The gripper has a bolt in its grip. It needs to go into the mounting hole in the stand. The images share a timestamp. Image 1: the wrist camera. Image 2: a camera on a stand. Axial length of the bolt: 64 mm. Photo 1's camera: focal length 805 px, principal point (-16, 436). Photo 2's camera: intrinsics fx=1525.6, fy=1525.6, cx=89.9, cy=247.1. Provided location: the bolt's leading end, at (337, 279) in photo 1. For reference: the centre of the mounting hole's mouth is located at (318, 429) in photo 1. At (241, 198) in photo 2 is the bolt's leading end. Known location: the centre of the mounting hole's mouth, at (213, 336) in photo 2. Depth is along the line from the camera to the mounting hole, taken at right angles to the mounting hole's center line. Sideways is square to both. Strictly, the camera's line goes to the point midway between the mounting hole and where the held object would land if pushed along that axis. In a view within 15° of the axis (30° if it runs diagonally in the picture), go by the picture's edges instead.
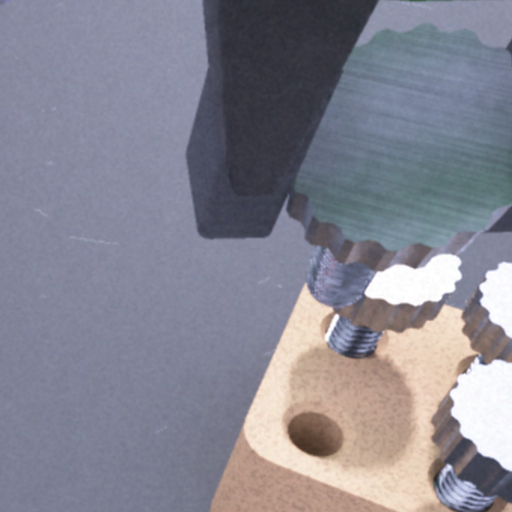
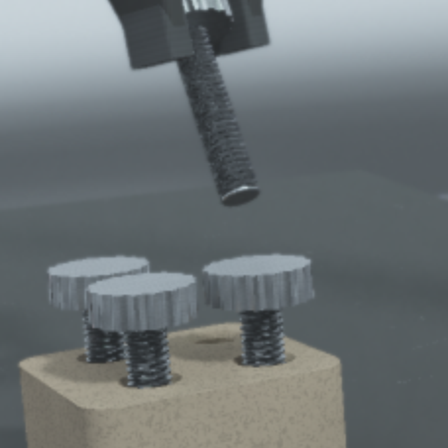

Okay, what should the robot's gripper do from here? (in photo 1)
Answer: Swing the bolt's tail end 32° further from the camera, pivoting on its bottom. Shift the bolt 10 mm to the right and 4 mm nearer to the camera. Then push it straight in.
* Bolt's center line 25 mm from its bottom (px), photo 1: (357, 238)
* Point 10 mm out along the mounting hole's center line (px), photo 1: (332, 403)
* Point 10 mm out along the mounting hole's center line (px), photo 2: (210, 303)
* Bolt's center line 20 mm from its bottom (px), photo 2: (220, 136)
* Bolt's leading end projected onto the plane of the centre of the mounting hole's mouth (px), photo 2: (251, 334)
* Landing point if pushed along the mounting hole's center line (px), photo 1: (282, 399)
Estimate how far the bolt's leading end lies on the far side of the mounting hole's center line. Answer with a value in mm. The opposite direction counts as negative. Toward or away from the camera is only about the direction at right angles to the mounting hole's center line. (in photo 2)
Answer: 0
